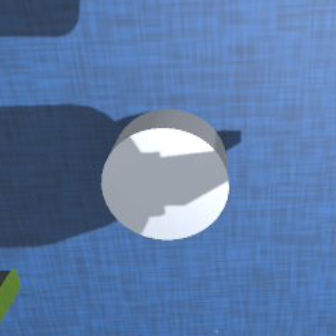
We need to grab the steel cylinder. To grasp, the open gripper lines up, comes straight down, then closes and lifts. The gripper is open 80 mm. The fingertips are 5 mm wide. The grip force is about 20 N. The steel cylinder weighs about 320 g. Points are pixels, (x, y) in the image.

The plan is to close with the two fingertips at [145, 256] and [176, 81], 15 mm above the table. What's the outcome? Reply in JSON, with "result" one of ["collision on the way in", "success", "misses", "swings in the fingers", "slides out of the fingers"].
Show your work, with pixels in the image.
Way in: clear.
The fingers overlap it by 7 mm from their tips.
Width at the pads: 48 mm
Once gripped, the pads press on it about 5° from head-on.
Weight: about 320 g
Center of mass: [168, 174], 3 mm horizontally from the middle of where it's gripped
The pads can hold that.
Answer: {"result": "success"}
